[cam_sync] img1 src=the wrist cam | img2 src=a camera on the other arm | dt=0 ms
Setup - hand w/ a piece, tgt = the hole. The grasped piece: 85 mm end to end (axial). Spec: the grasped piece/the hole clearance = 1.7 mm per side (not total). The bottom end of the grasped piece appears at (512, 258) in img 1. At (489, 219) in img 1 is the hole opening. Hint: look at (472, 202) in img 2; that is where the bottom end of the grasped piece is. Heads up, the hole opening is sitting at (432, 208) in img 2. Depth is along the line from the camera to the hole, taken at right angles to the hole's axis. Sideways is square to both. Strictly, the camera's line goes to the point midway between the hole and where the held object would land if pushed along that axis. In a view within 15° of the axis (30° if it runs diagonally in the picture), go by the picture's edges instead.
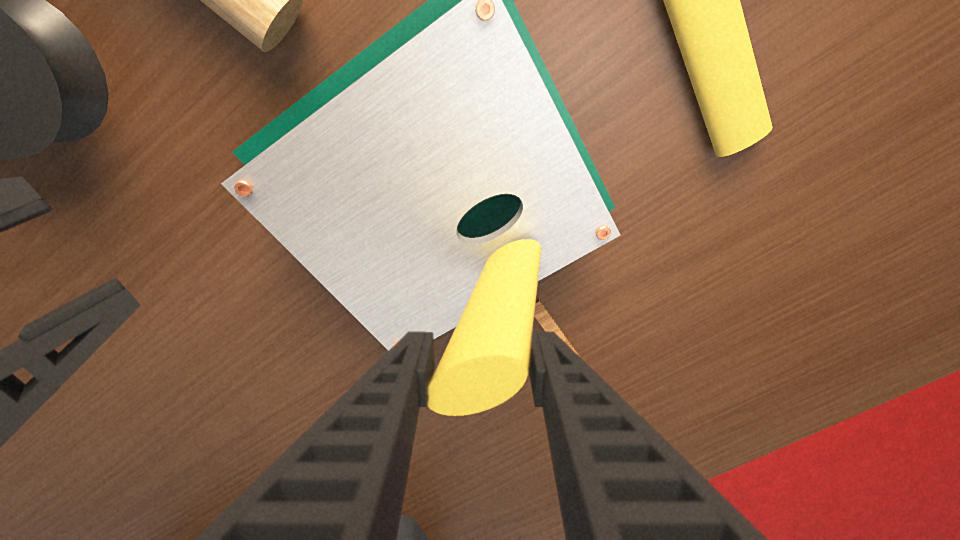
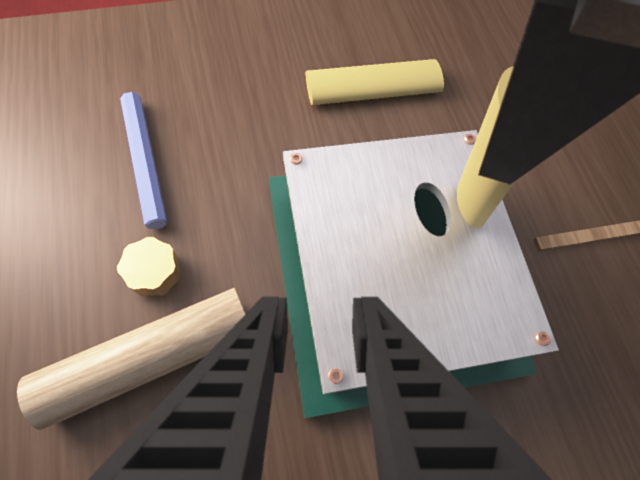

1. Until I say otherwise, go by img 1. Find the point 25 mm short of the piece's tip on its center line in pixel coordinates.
(505, 282)

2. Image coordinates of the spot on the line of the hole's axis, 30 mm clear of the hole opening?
(497, 256)

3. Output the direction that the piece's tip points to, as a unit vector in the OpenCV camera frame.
[0.16, -0.36, 0.92]

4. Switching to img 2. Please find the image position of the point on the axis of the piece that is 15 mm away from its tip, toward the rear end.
(477, 191)

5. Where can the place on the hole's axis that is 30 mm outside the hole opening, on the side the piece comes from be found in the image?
(455, 175)

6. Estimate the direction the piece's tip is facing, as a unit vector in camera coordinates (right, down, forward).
[0.17, 0.23, 0.96]

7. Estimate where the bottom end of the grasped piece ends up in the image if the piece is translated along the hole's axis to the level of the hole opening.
(469, 205)

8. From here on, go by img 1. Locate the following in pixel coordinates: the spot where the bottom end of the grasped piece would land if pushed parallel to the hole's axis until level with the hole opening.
(511, 255)

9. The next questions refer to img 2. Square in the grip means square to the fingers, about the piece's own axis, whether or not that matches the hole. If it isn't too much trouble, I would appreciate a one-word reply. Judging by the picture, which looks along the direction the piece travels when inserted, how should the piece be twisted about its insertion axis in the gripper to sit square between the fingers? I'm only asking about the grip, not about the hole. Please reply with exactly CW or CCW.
CW

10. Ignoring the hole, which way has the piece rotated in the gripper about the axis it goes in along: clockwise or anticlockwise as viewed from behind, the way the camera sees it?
anticlockwise

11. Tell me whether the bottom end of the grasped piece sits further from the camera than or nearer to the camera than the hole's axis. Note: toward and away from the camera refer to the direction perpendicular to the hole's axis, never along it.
Further

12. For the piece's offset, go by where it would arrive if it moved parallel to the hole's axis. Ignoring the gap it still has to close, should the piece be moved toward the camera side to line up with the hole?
Yes

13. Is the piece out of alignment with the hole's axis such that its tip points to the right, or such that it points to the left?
Right

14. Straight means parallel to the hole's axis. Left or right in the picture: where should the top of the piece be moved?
Right

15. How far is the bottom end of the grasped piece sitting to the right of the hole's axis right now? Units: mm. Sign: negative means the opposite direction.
13

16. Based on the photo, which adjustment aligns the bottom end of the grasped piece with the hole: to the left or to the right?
Left

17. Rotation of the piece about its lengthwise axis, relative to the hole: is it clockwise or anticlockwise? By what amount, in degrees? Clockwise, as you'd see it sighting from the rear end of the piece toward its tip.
1° clockwise

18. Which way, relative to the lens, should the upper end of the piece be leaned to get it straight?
Away from the lens

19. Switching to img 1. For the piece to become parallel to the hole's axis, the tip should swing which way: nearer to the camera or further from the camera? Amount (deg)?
12° nearer

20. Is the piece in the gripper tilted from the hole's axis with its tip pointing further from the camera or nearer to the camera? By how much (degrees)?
12° further

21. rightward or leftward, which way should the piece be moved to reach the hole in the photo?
leftward

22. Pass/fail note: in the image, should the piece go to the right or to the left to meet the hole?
To the left
